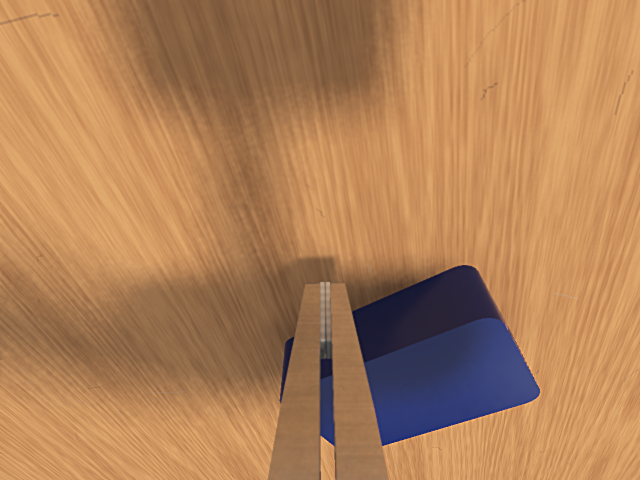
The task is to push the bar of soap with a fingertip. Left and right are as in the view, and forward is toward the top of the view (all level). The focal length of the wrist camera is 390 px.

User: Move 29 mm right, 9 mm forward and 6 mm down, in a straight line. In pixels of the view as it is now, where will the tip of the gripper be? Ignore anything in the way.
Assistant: [426, 250]

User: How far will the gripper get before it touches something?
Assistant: All the way
